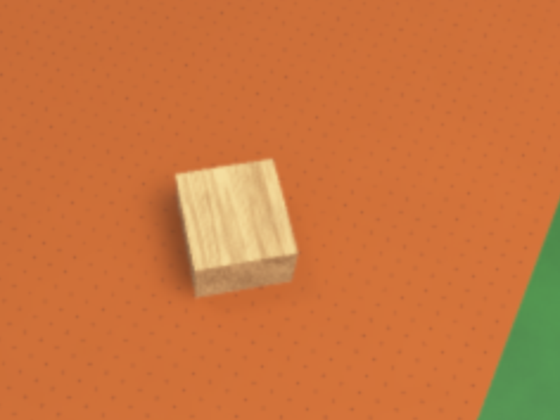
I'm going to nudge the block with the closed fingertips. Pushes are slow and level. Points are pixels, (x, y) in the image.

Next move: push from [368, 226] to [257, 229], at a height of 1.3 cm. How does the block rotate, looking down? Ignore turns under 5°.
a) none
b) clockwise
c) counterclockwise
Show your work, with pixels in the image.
In the image, it goes mostly left.
The center of mass is at [234, 228].
The push's line passes through the center of mass.
Pushing left, through the center of mass, slides it with almost no turn.
Answer: a
